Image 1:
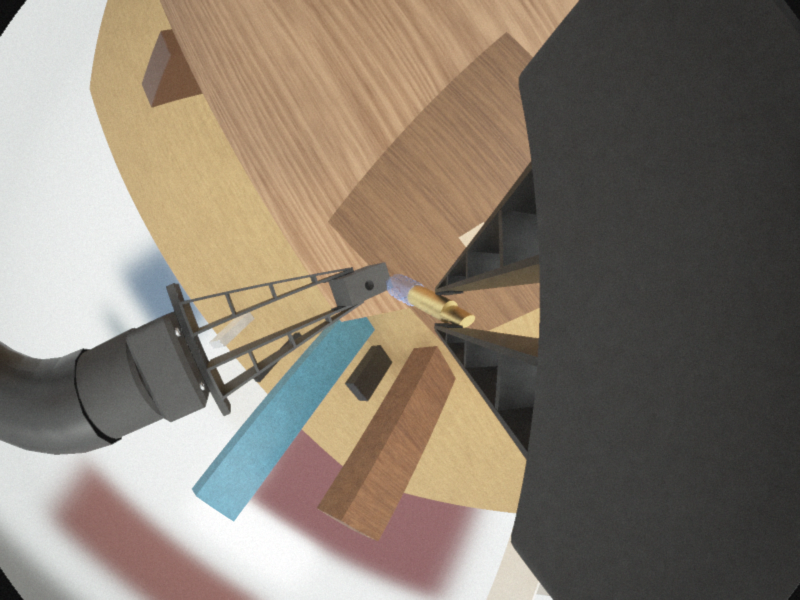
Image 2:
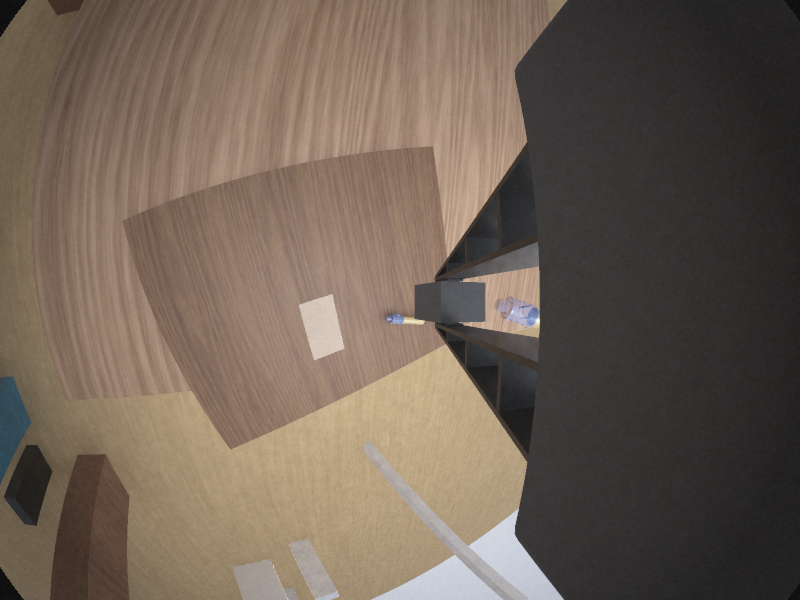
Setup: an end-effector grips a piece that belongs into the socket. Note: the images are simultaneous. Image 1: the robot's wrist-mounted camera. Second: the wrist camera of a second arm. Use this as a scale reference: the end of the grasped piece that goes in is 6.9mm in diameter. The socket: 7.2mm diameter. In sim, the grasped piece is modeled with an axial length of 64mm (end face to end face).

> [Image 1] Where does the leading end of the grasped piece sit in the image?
(391, 282)
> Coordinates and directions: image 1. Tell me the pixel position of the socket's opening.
(369, 285)
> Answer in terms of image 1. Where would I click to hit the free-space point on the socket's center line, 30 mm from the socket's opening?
(397, 282)
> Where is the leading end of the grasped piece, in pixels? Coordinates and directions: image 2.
(497, 304)
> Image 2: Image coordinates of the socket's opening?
(468, 304)
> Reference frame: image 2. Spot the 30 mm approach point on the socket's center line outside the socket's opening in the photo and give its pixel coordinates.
(512, 304)
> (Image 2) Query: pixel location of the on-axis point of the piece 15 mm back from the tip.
(518, 311)
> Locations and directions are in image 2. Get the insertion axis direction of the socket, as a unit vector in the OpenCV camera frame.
[-0.95, 0.00, -0.32]
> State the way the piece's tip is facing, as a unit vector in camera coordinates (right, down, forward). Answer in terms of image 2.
[-0.94, -0.30, -0.16]
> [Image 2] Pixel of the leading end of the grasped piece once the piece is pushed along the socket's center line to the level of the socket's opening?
(466, 304)
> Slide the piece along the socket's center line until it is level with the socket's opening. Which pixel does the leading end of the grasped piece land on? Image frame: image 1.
(372, 283)
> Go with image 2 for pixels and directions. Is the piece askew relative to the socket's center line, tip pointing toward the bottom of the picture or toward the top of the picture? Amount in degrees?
up, 17.4 degrees
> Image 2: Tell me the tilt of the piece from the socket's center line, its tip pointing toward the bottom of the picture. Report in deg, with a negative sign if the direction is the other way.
-17.4
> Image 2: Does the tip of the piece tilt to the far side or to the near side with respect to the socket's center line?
far side
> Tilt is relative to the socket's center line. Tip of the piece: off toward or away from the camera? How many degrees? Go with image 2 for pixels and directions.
Away, 8.7°
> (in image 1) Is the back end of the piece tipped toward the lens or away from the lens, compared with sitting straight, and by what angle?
Toward the lens, 4.0°
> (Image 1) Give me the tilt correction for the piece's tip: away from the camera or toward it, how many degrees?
Toward the camera, 4.0°
